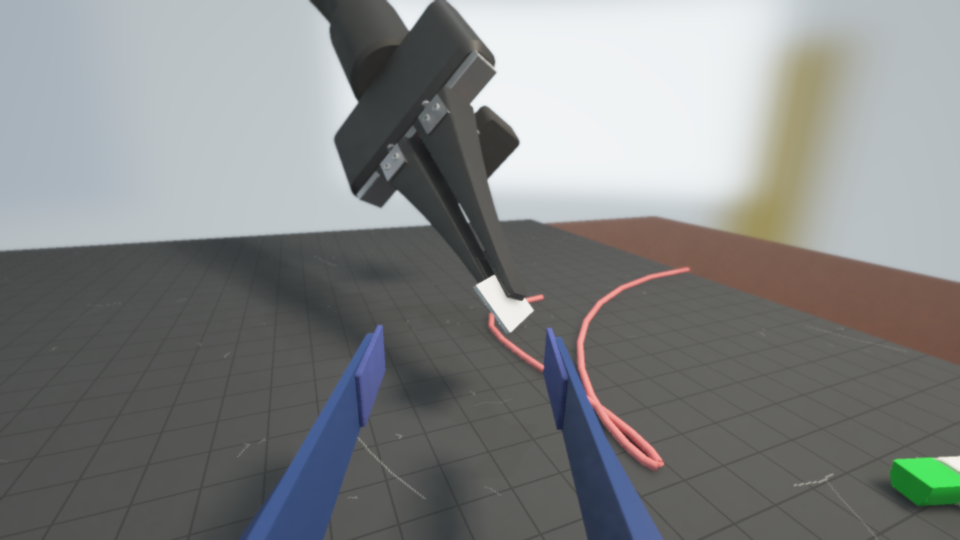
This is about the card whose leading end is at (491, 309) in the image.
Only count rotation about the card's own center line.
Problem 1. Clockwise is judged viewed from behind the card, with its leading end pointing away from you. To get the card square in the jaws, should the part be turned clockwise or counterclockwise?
Clockwise
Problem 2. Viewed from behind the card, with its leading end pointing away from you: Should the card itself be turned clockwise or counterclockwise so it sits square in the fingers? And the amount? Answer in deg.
Clockwise, 4.5°
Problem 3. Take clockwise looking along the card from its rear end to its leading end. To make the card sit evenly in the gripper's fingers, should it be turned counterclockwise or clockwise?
Clockwise
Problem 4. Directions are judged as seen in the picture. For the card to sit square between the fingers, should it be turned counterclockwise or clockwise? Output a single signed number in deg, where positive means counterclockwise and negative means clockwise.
4.5
